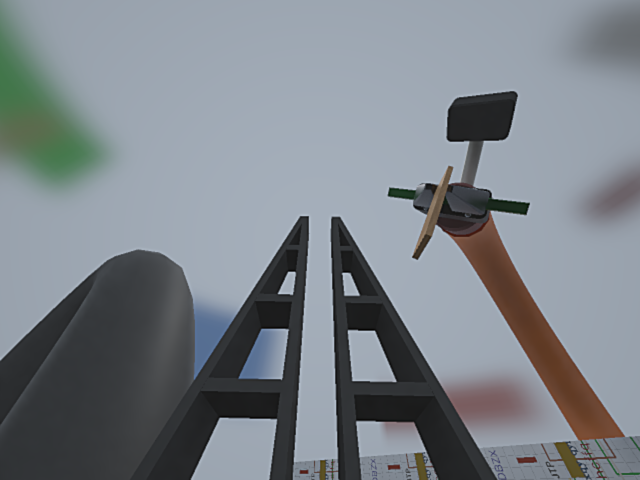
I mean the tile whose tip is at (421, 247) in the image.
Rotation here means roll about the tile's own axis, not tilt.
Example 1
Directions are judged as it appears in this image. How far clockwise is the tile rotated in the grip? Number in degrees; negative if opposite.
+19
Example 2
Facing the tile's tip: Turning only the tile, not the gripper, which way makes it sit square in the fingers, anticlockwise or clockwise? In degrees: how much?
Anticlockwise, 19°
